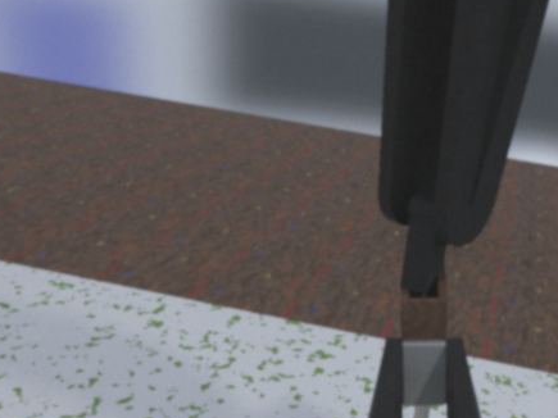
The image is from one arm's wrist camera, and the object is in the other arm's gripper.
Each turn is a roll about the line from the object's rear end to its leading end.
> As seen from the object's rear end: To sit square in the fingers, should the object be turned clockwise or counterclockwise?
Clockwise
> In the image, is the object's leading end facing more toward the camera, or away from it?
Away
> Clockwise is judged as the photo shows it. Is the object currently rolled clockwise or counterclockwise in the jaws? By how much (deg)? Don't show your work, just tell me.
Counterclockwise, 21°
